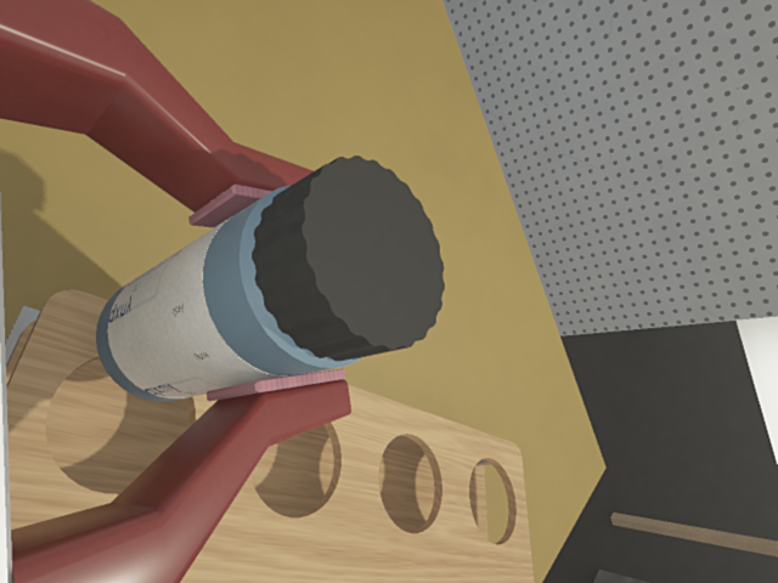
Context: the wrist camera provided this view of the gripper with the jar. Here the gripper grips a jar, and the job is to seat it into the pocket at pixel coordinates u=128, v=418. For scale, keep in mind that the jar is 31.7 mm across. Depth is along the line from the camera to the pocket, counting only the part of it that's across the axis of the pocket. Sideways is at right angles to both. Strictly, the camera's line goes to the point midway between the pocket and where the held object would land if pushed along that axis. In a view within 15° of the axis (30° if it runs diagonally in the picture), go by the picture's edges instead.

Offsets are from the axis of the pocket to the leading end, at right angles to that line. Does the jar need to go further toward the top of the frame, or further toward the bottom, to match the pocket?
Further toward the bottom

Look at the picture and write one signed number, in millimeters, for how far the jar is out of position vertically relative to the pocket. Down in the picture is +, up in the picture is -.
-12.7 mm

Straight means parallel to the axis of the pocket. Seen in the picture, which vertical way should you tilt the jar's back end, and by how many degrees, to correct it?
Up, 6°

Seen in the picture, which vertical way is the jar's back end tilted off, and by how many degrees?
Down, 6°

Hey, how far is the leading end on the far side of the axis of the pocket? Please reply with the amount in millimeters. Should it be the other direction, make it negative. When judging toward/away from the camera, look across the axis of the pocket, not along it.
15.9
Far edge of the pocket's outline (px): (185, 382)
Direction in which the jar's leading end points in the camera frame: [-0.72, 0.24, 0.65]
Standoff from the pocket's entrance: 2.9 mm
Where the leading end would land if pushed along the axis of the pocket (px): (157, 341)
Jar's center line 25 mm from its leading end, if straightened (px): (208, 307)
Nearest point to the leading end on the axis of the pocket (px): (133, 416)
